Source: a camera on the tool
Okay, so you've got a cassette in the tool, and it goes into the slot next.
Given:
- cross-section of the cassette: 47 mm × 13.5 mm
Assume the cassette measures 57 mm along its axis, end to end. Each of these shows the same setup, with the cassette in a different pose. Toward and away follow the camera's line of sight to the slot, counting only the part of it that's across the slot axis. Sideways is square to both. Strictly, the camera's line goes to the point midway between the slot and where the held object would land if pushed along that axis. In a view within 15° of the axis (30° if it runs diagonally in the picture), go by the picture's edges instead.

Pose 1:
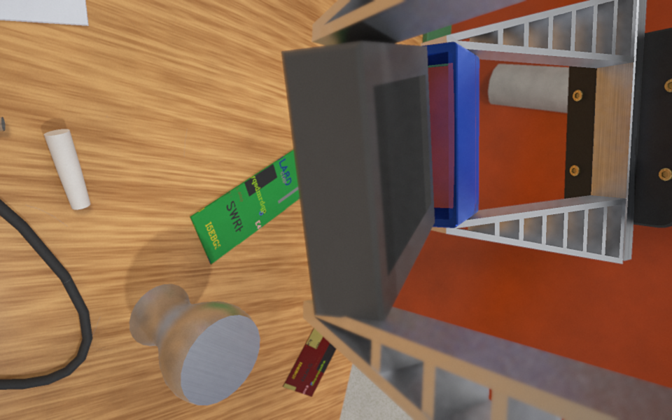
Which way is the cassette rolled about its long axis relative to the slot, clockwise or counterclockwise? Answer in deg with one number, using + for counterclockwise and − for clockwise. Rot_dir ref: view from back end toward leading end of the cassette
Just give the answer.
0

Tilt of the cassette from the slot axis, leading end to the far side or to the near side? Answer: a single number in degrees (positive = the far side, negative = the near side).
7

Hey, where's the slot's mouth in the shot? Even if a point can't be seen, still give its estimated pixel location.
(423, 138)

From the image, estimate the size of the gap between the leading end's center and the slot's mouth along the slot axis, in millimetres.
15.1

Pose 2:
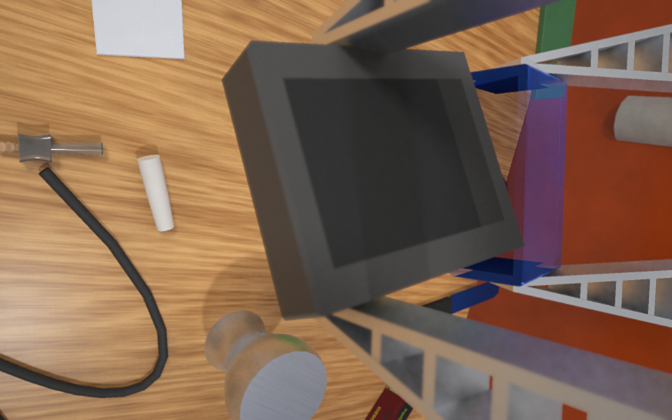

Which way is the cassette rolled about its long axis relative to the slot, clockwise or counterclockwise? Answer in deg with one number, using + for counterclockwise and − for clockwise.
18

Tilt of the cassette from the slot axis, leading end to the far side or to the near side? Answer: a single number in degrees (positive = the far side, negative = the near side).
-12

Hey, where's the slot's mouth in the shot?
(485, 177)

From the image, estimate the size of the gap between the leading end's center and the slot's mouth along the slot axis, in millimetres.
7.6

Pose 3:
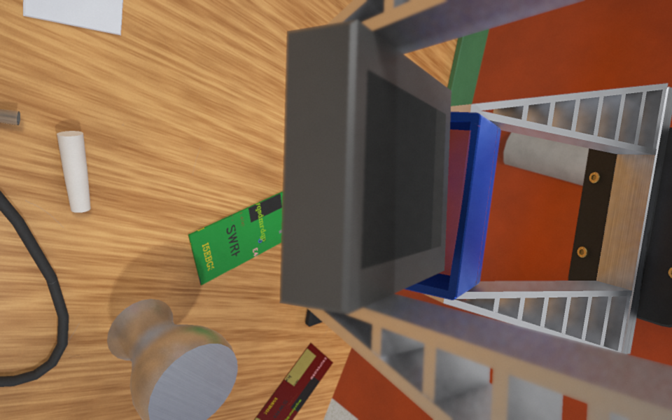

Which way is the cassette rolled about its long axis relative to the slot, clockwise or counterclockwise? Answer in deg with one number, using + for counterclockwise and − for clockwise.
5

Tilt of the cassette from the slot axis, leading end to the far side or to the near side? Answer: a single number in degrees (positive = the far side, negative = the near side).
1

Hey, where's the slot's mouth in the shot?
(433, 203)

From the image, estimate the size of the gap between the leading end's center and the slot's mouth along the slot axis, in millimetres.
12.0

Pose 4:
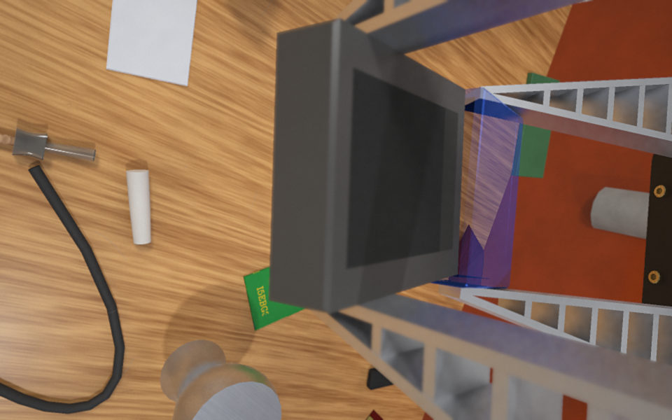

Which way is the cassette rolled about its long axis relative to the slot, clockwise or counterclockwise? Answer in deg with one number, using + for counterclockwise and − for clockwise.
0

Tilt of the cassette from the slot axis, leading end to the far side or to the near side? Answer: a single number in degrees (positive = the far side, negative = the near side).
8

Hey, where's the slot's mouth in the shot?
(441, 185)

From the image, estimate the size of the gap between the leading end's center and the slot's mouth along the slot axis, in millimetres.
6.3

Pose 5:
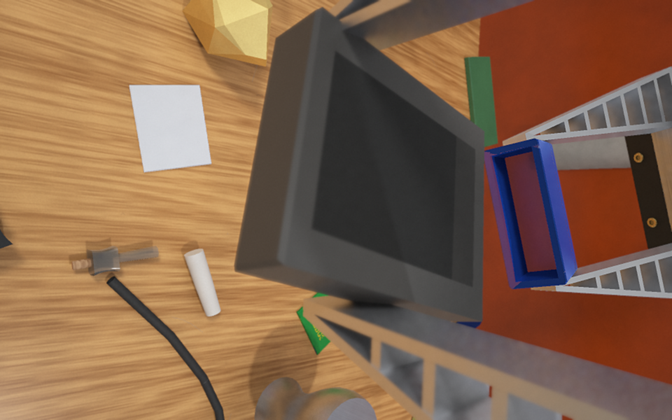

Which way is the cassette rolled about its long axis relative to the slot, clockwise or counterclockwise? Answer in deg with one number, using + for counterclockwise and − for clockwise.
-2

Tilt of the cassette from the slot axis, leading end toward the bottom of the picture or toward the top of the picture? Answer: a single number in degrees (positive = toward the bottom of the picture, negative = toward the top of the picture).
20

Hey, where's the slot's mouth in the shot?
(523, 215)

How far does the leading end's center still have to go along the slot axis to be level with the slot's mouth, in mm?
Hard to tell when looking along the axis: roughly 64 to 84 mm. A look from the side would settle it.

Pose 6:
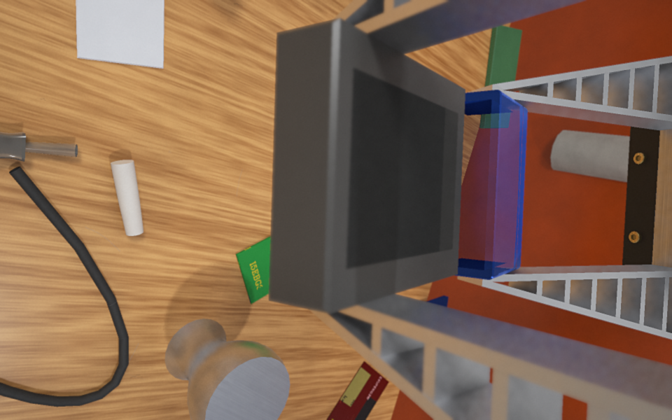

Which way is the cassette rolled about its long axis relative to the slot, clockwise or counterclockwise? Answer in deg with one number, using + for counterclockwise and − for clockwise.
0

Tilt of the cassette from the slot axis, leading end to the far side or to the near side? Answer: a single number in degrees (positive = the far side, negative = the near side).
0

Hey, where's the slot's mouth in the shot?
(462, 184)

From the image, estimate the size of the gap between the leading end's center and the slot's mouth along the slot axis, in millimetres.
17.6

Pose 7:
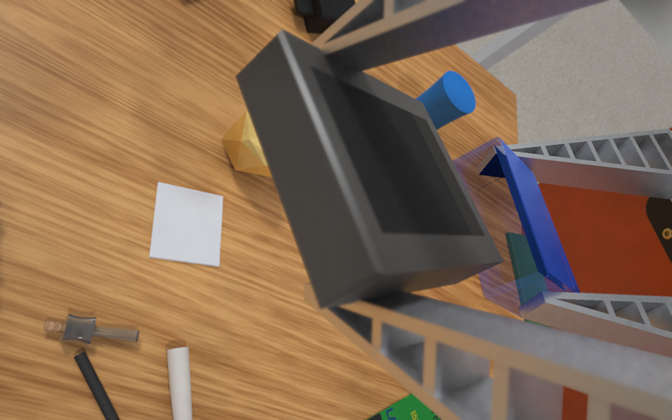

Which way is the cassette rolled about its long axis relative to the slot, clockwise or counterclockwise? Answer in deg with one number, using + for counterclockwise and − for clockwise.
4

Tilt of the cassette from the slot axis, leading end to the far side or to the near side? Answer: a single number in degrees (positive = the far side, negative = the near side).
18

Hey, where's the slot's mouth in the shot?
(491, 212)

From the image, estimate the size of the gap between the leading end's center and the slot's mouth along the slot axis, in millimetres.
37.1

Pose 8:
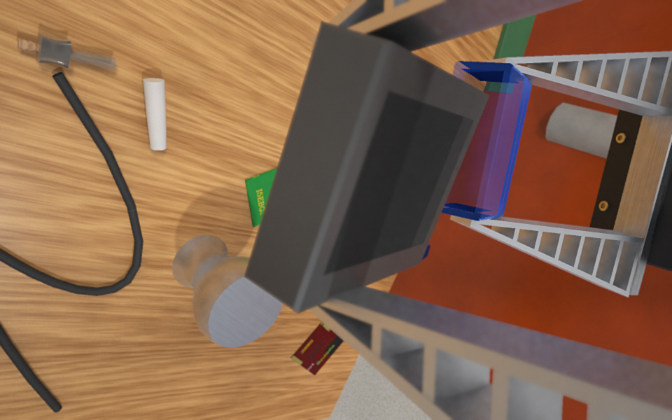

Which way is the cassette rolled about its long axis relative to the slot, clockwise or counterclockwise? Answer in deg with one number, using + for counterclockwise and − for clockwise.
-12

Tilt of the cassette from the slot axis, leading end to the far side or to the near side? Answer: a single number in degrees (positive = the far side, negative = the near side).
2

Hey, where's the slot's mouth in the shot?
(467, 140)

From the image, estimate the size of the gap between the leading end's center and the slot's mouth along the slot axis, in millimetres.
45.0
